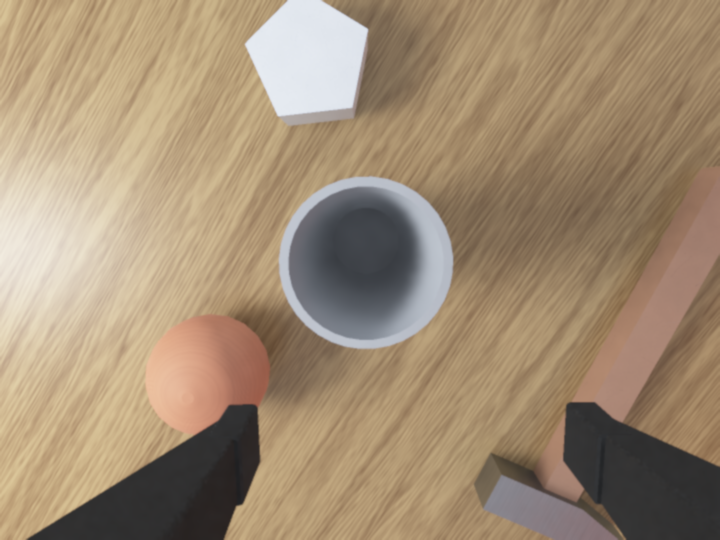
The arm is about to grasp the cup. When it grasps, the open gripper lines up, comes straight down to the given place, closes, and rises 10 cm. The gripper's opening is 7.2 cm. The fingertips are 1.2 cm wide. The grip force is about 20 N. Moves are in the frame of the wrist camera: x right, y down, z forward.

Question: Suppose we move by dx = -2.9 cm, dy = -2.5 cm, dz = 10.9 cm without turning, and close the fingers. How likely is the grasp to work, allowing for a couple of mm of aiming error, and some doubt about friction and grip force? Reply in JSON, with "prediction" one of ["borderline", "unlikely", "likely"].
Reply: {"prediction": "unlikely"}

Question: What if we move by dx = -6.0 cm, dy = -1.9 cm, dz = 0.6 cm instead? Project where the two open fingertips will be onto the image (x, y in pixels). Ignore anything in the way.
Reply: [26, 348] and [313, 346]

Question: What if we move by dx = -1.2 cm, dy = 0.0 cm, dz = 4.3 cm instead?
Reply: [252, 387] and [470, 386]
